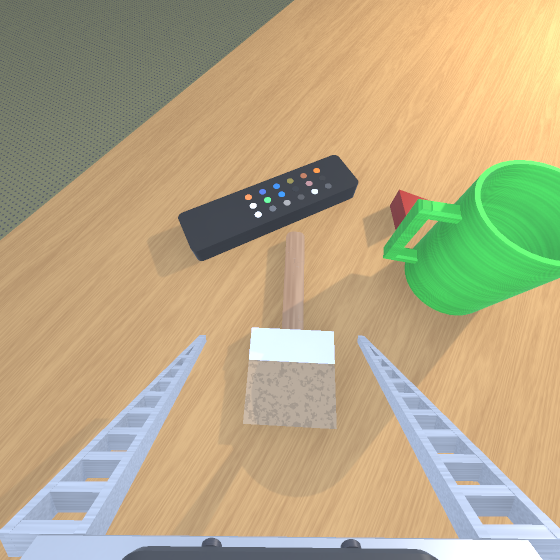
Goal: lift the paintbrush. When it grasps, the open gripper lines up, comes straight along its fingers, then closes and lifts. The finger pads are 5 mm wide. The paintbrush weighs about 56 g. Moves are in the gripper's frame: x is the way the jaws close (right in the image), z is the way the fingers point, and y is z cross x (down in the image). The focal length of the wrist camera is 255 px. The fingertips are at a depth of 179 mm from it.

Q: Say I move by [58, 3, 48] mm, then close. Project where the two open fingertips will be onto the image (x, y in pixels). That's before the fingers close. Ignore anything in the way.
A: [287, 314] and [407, 314]

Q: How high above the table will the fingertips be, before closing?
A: 6 mm

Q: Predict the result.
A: A finger hits the paintbrush on the way in.

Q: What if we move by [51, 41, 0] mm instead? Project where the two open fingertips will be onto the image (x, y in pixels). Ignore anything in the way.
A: [279, 387] and [422, 388]

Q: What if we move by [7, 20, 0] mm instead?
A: [217, 363] and [364, 364]
